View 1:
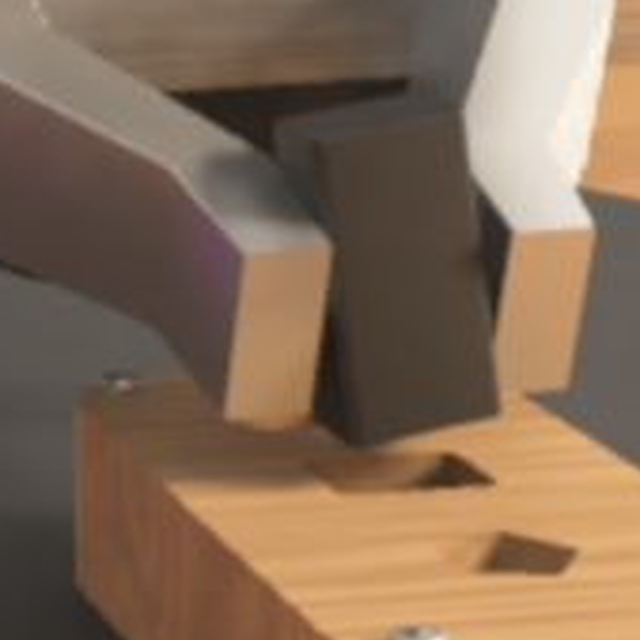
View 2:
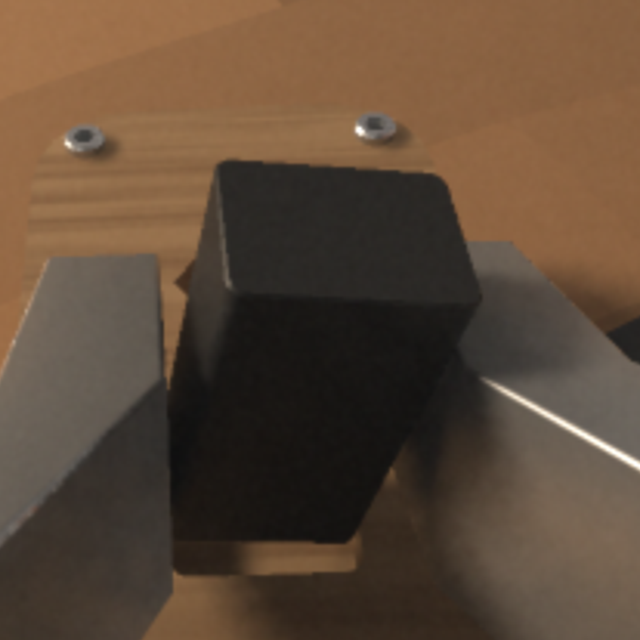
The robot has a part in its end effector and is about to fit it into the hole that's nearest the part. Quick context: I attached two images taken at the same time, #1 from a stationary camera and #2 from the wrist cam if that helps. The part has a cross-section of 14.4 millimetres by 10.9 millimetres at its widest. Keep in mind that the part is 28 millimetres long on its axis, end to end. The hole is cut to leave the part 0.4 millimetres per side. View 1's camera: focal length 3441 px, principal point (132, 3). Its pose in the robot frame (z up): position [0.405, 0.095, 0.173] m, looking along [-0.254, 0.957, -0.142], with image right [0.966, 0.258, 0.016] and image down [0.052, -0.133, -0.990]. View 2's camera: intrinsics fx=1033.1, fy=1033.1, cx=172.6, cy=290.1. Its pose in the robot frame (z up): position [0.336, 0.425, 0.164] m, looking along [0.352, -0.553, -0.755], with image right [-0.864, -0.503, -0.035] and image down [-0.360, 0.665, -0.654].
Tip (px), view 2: (254, 478)
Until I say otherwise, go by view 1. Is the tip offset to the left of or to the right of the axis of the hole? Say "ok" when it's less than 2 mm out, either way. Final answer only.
ok
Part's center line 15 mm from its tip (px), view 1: (385, 255)
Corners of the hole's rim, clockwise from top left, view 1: (296, 461), (453, 450), (503, 485), (340, 496)
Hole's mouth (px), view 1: (398, 473)
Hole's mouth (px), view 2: (262, 507)
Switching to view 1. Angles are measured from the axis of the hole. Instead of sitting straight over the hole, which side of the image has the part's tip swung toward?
Right
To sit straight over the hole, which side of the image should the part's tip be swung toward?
Left
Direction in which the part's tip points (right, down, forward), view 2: [-0.13, 0.65, 0.75]
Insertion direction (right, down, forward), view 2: [0.04, 0.65, 0.76]
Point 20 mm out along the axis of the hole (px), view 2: (271, 357)
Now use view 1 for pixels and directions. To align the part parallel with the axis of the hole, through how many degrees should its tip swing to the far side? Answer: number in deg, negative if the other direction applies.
-3
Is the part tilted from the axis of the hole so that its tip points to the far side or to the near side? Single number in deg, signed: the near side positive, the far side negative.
-3
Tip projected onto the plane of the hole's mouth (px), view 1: (405, 471)
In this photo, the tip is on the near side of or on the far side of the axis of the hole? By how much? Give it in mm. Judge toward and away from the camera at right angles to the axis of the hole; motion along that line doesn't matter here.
Far side, 1 mm
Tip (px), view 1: (407, 417)
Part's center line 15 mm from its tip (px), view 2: (296, 362)
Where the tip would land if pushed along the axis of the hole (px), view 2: (252, 510)
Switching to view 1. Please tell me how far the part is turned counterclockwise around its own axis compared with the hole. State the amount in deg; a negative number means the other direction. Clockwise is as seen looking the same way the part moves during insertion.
1
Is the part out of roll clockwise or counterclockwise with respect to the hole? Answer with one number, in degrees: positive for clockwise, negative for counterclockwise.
-1
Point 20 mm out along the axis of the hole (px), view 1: (404, 253)
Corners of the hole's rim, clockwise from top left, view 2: (167, 449), (346, 442), (366, 570), (170, 577)
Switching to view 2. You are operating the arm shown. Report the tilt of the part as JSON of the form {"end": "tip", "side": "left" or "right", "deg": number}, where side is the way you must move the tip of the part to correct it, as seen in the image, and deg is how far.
{"end": "tip", "side": "right", "deg": 9}
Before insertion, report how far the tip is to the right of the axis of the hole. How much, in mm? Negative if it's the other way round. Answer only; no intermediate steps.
-1
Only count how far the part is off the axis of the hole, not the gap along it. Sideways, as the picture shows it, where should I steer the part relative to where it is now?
Further right
